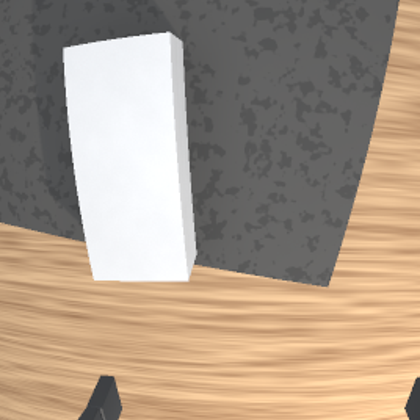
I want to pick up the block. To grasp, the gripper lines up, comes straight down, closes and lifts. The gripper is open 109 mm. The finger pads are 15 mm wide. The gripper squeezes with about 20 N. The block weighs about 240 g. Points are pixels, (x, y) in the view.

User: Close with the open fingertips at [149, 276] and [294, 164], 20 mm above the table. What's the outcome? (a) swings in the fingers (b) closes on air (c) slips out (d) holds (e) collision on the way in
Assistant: e
